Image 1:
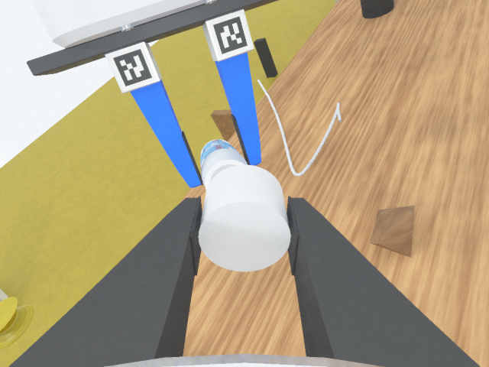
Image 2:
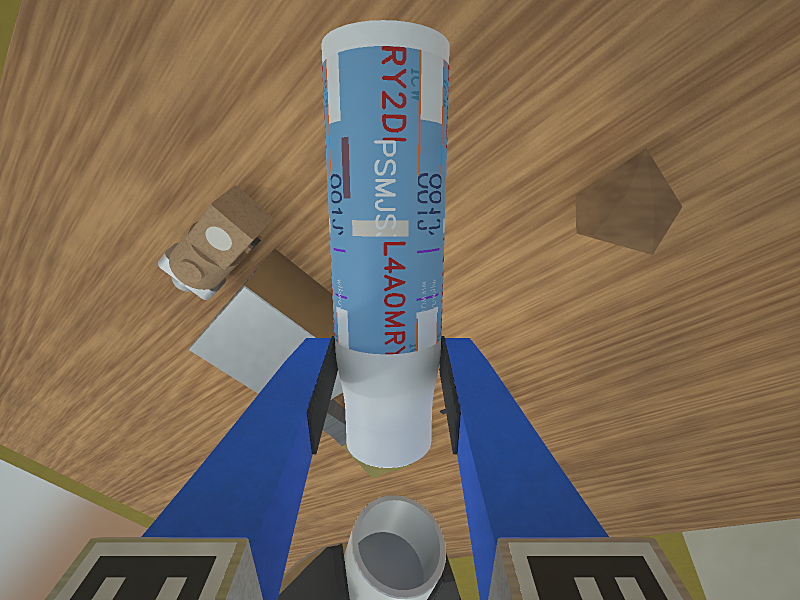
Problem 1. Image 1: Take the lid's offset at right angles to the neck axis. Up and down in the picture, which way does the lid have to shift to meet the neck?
Down
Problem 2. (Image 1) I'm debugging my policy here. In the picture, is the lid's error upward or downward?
Upward
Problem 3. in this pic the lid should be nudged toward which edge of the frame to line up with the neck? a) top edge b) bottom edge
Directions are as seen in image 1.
b
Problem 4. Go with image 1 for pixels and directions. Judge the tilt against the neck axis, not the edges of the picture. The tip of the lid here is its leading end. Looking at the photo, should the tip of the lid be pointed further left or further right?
It should be pointed further left.
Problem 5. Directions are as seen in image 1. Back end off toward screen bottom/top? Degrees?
Toward screen bottom, 19°
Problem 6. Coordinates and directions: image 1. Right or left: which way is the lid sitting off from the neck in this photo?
right
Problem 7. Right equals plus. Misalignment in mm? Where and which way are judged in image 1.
2.4 mm
